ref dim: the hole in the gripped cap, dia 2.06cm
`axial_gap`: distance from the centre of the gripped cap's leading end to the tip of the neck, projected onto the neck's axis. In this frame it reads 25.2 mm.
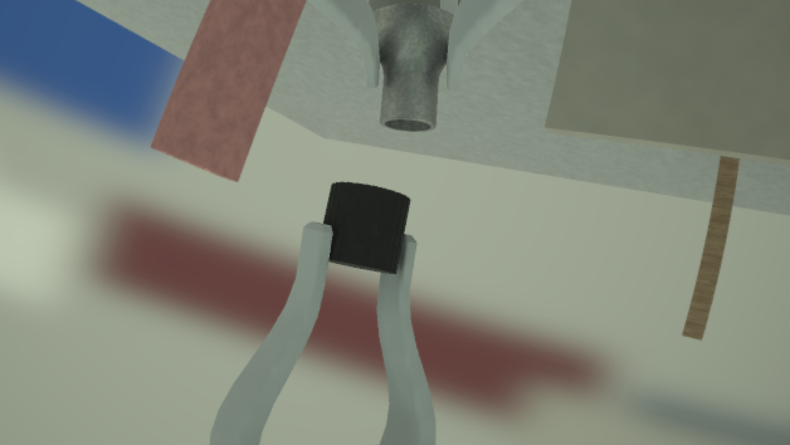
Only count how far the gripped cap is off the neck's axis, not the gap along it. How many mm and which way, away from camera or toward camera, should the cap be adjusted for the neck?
10.9 mm away from the camera.

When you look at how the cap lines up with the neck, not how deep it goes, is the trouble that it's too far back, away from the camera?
No

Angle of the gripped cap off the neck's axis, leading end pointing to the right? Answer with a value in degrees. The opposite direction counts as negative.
+6

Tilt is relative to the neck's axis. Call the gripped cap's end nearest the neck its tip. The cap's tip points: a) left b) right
b

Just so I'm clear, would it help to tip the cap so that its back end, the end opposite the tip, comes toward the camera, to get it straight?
No

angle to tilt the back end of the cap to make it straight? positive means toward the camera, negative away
-4°
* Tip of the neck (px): (407, 125)
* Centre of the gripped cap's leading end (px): (370, 192)
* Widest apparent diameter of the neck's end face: 56 px
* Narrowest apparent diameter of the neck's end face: 13 px
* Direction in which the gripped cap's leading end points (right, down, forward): [0.20, -0.95, 0.25]
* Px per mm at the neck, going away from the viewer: 0.7
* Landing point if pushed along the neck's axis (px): (378, 115)
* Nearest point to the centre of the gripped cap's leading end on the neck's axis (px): (401, 199)
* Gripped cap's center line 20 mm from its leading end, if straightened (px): (364, 256)
